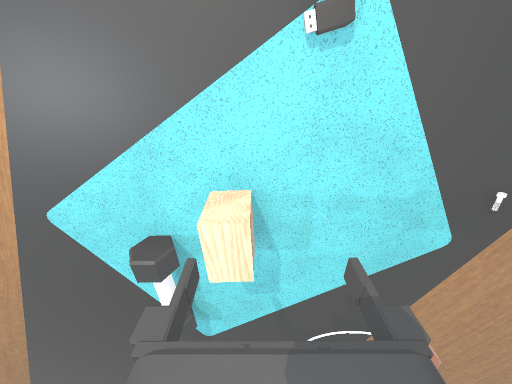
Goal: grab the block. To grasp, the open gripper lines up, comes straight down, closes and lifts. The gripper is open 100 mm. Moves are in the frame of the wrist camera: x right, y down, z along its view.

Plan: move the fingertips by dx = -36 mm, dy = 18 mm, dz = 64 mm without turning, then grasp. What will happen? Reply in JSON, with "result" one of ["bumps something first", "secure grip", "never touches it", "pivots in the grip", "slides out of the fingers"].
{"result": "never touches it"}
